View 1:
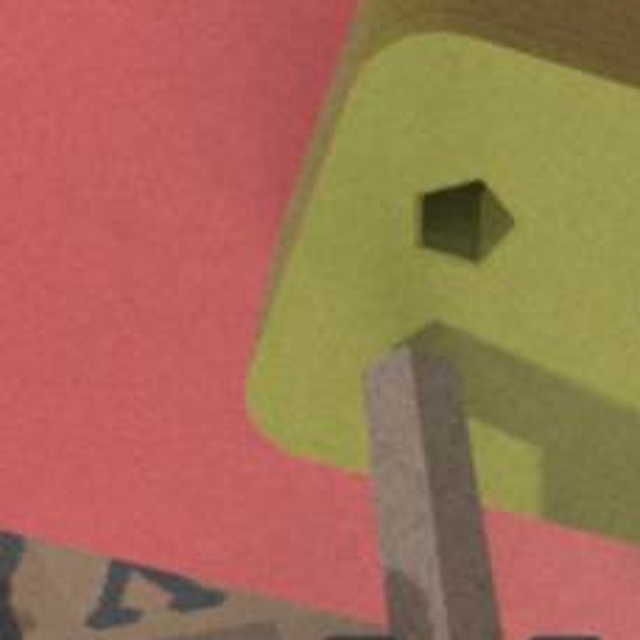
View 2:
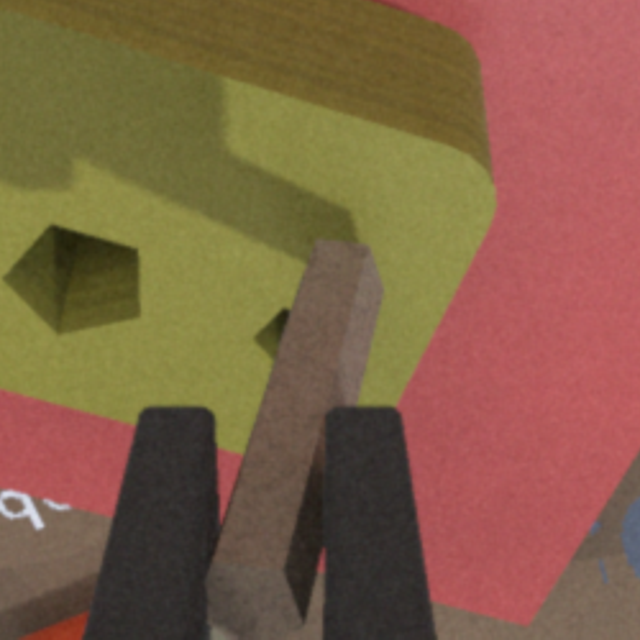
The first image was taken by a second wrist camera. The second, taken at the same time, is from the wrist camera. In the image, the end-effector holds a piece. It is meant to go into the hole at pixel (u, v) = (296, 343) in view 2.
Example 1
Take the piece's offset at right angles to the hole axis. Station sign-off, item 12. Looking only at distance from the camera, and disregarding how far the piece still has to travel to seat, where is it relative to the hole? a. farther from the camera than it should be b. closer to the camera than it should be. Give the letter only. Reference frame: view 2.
b
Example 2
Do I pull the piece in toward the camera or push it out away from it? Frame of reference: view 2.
Push it out away from the camera, 16.2 mm.
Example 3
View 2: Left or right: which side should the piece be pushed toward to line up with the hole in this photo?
left
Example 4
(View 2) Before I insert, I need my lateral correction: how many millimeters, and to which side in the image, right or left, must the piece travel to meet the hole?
5.4 mm, left
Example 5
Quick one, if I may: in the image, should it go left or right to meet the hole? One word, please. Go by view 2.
left
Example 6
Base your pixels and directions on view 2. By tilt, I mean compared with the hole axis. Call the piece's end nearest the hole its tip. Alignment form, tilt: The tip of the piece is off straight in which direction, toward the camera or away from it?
The tip is off straight by 8.4° away from the camera.
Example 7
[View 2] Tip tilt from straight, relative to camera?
8.4° away from the camera.
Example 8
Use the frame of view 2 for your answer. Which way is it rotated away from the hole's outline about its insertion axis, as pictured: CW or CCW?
CCW
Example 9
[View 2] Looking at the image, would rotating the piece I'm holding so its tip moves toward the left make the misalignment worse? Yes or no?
No
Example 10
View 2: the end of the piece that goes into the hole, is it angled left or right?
right
